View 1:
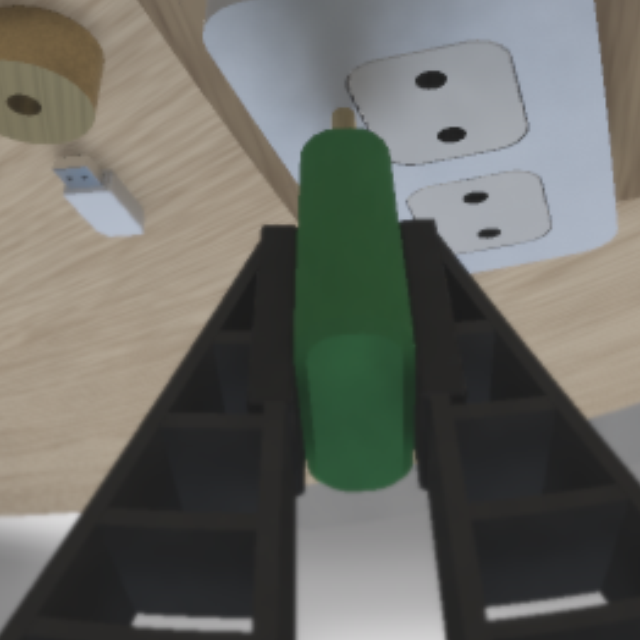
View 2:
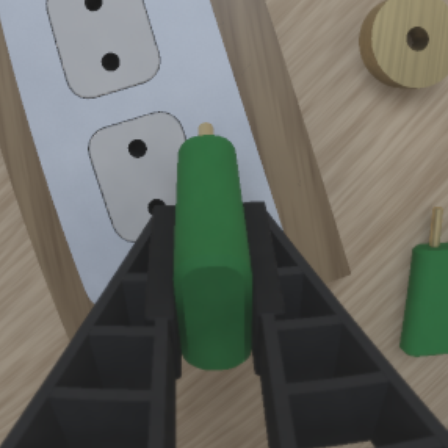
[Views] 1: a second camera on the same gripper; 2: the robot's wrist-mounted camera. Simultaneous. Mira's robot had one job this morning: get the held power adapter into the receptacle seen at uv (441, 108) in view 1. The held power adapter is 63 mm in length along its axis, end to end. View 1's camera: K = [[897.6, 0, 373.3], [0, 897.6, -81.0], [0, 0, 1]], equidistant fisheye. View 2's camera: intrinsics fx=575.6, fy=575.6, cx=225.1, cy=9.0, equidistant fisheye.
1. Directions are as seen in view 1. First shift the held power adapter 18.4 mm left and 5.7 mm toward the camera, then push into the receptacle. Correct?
Not yet. That move goes the wrong way. Tilt the held power adapter's tail end 26 deg away from the camera, pivoting on its tip. Turn it 15 deg counterclockwise, as seen from its tail end. Move the held power adapter 18.4 mm right and 5.7 mm toward the camera. Then slide it straight in.
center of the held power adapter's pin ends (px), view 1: (345, 159)
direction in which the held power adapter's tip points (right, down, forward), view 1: [-0.05, -0.31, 0.95]
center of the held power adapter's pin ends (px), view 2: (207, 156)
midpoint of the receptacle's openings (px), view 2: (147, 178)
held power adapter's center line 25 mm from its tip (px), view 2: (209, 209)
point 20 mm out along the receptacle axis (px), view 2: (140, 190)
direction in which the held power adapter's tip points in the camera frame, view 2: [-0.05, -0.31, 0.95]
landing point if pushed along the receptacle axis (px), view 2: (206, 154)
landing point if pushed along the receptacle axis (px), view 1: (344, 132)
